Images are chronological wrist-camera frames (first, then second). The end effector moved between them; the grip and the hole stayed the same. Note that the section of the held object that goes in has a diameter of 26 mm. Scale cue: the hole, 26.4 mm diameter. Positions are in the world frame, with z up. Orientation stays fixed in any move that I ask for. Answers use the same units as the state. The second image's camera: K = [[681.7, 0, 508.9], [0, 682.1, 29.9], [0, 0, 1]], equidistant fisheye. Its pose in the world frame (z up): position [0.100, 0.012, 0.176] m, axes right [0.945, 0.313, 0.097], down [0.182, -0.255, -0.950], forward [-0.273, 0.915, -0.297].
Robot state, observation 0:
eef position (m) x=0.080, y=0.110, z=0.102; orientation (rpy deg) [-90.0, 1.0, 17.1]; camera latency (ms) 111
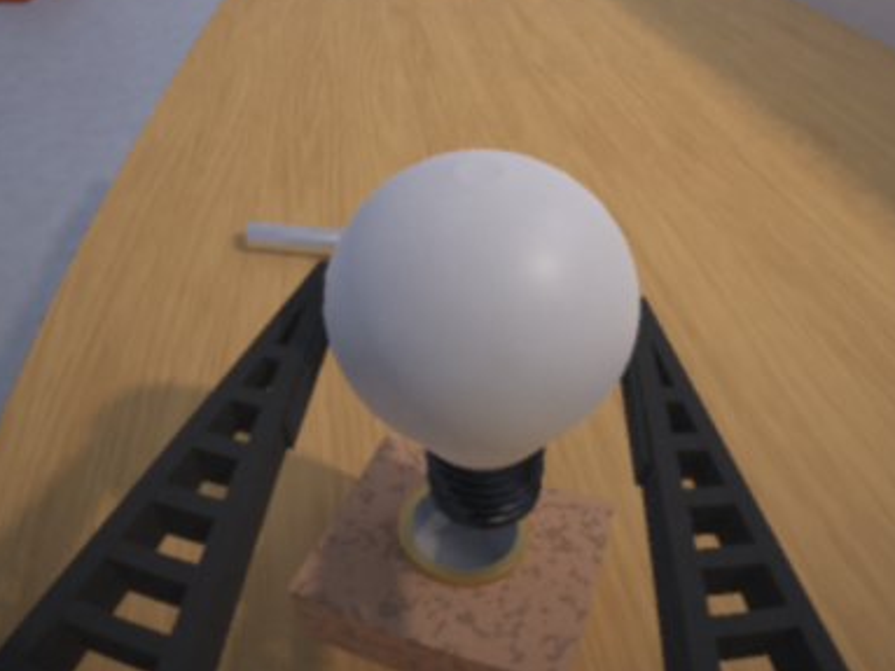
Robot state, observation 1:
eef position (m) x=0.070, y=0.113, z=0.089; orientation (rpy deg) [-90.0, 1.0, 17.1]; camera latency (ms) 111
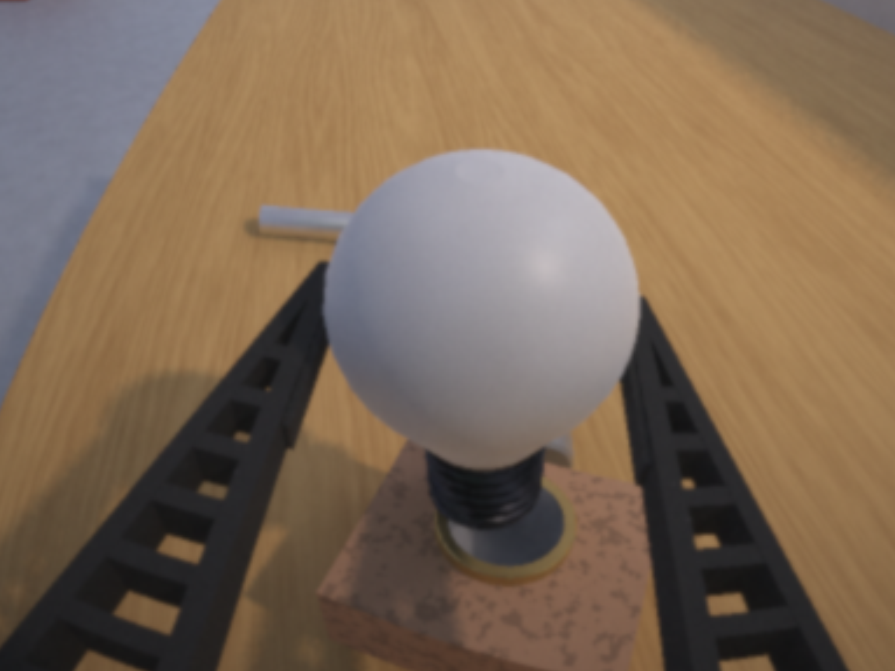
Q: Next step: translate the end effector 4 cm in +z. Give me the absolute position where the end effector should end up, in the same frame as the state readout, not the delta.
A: x=0.070, y=0.113, z=0.129
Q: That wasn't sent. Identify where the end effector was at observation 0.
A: x=0.080, y=0.110, z=0.102
